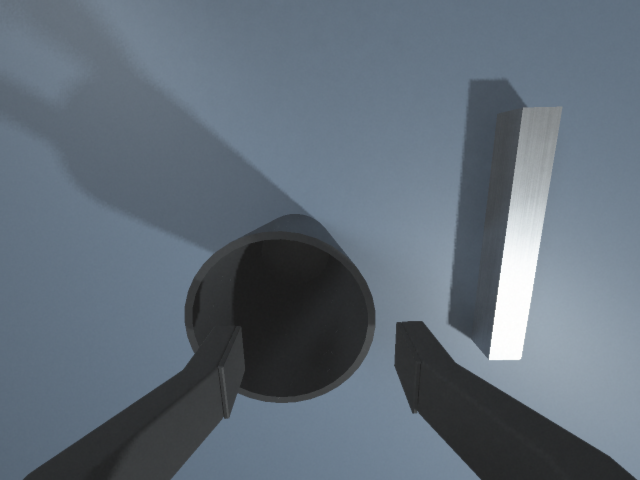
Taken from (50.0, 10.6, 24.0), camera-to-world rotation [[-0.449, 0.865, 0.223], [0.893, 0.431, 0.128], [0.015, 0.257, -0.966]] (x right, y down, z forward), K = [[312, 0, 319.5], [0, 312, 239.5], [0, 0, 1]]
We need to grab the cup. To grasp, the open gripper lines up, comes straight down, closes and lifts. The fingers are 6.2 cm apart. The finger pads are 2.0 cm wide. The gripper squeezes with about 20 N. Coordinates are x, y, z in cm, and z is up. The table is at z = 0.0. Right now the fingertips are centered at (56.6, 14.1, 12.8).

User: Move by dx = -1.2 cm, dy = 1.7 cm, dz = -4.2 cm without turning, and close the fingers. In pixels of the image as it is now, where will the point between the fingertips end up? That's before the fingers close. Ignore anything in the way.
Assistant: (356, 294)

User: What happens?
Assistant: It's held firmly, and lifts cleanly.
